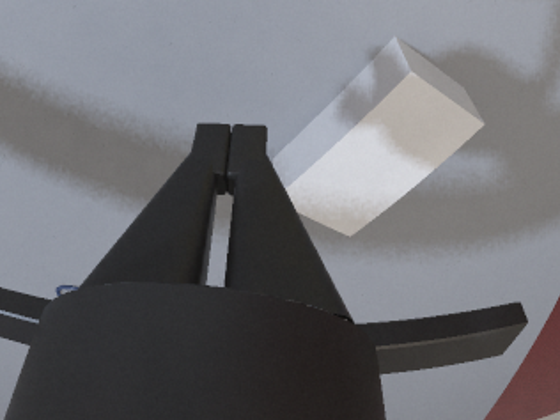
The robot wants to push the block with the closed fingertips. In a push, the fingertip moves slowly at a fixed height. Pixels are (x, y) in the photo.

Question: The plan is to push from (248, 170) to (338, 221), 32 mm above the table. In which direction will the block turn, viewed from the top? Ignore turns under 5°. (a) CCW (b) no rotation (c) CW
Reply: a
